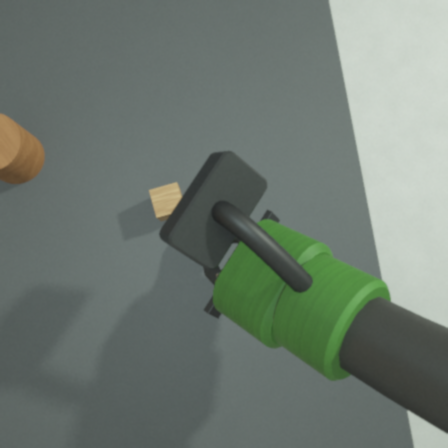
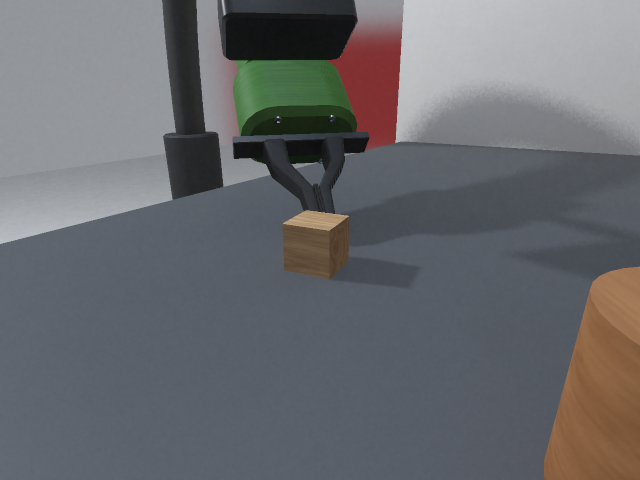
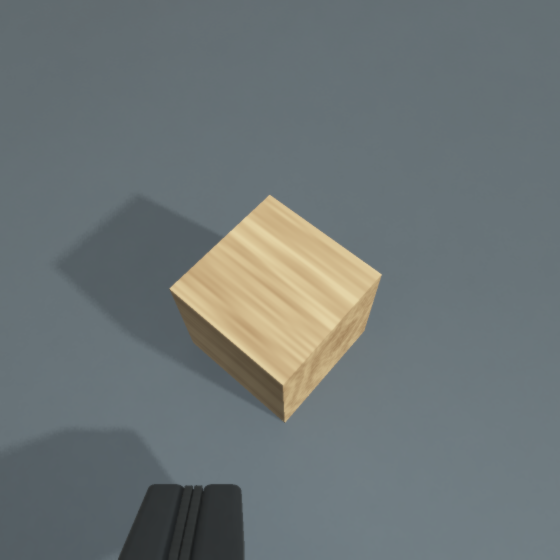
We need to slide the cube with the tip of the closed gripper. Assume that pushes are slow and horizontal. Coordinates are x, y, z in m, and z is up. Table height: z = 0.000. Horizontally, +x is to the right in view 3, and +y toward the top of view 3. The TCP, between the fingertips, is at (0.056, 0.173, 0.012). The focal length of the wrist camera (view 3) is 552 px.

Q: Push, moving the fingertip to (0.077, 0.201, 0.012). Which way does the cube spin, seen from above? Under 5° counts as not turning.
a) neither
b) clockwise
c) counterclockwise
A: c

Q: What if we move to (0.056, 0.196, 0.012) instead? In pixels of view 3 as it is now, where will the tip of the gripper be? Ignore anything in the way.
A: (206, 368)
